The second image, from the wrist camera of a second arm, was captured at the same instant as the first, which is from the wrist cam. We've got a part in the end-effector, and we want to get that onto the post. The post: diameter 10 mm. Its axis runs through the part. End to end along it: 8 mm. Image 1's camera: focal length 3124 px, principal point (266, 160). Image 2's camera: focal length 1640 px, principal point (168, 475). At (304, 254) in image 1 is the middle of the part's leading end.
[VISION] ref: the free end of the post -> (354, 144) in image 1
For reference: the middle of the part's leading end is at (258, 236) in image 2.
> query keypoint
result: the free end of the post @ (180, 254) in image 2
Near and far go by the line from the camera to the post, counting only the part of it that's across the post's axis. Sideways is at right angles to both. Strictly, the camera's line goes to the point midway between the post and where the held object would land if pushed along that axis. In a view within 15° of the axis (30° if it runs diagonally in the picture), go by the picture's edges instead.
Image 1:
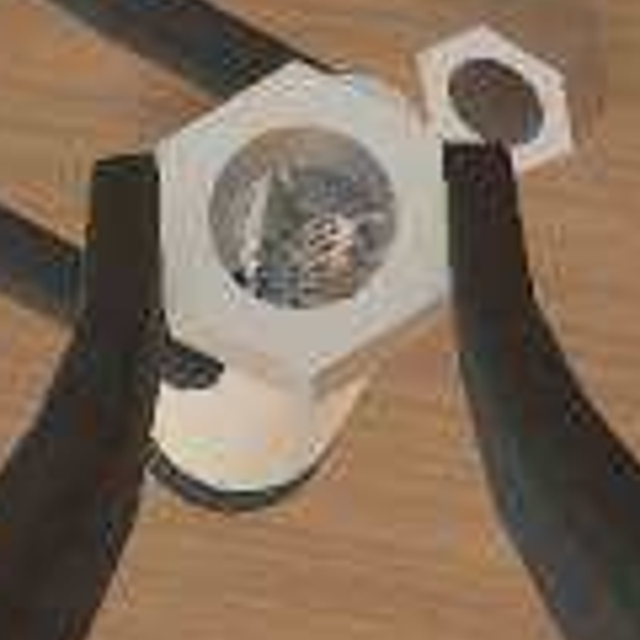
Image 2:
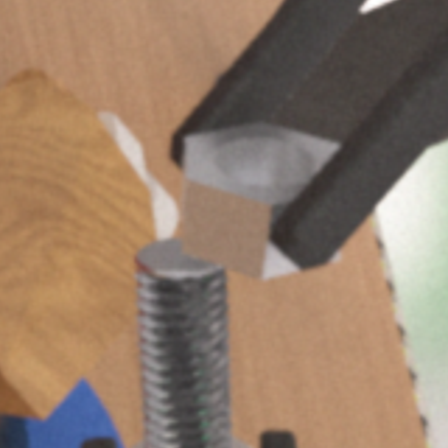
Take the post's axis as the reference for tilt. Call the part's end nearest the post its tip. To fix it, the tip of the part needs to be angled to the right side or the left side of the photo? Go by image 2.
It needs to be angled to the right side.
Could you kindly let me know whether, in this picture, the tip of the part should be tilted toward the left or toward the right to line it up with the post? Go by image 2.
The tip should be tilted toward the right.
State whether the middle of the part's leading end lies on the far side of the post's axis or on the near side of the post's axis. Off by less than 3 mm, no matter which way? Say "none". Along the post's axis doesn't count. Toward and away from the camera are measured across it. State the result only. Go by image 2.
none
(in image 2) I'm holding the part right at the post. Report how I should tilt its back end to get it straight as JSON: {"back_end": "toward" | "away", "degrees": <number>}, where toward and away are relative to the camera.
{"back_end": "away", "degrees": 6}
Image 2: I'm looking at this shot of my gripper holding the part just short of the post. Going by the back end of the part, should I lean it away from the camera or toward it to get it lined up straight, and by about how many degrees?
Away from the camera, 6°
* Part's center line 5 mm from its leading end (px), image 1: (303, 232)
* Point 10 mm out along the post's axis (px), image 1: (380, 88)
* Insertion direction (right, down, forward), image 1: [-0.12, 0.31, 0.94]
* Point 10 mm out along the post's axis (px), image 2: (176, 162)
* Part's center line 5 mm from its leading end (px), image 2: (262, 192)
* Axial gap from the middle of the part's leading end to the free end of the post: 1.4 mm
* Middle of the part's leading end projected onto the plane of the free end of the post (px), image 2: (258, 248)
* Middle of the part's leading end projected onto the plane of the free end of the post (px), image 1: (301, 261)
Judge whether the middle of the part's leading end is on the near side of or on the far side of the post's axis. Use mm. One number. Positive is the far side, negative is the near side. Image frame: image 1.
-8.1
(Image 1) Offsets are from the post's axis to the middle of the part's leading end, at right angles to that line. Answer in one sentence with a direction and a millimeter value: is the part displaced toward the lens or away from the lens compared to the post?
It is displaced 8.1 mm toward the lens.
